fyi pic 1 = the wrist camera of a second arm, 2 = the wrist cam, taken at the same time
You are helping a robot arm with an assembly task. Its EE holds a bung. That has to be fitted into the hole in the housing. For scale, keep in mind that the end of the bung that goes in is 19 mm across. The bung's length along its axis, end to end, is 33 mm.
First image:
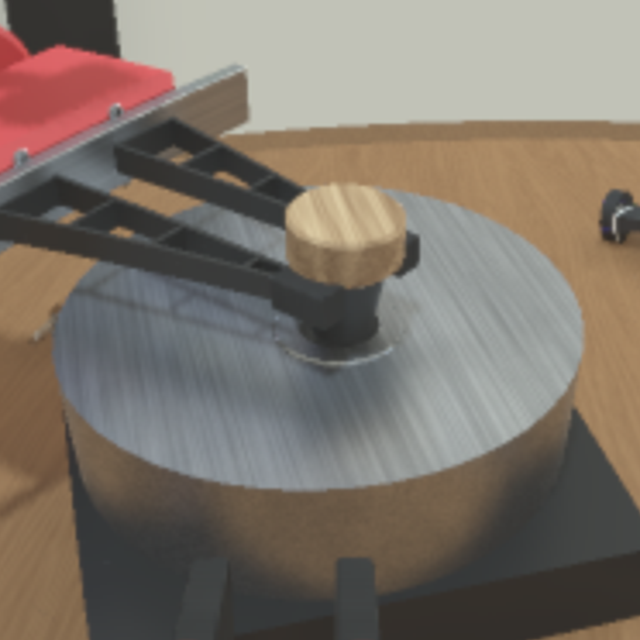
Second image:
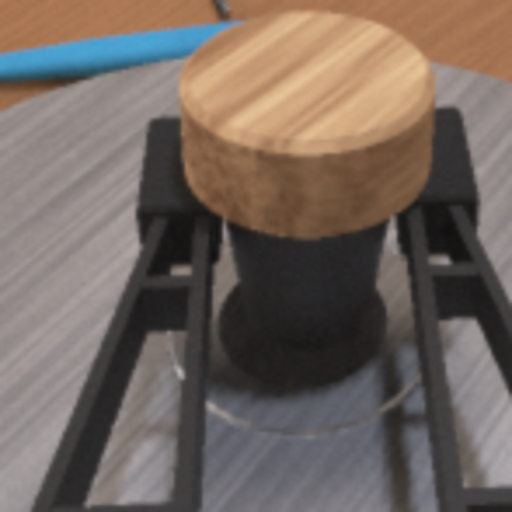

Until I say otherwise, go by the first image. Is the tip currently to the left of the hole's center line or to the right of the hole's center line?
right
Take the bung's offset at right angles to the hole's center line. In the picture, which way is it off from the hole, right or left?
right
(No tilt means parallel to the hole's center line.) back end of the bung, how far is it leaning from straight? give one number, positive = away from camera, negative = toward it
-4°
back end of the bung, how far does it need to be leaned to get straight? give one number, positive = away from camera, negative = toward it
+4°
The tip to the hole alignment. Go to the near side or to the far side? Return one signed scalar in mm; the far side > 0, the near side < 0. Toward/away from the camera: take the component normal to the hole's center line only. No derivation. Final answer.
1.5
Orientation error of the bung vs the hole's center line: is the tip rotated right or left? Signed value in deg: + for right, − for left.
-2
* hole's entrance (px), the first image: (338, 324)
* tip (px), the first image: (342, 325)
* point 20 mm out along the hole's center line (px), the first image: (337, 254)
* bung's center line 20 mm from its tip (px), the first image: (344, 257)
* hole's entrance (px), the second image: (302, 319)
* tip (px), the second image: (307, 304)
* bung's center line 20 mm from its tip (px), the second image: (307, 167)
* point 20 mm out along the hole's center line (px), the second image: (297, 191)
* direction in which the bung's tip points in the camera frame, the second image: [-0.01, 0.86, 0.51]
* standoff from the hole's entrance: 0.7 mm
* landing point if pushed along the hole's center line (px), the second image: (307, 308)
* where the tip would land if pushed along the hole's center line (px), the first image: (342, 327)
